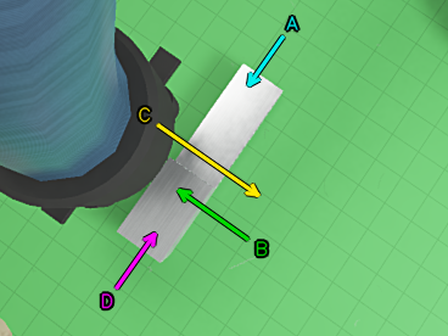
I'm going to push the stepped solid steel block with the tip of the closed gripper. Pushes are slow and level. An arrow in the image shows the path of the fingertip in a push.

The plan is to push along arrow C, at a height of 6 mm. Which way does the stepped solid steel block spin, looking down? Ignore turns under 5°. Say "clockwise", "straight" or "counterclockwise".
clockwise
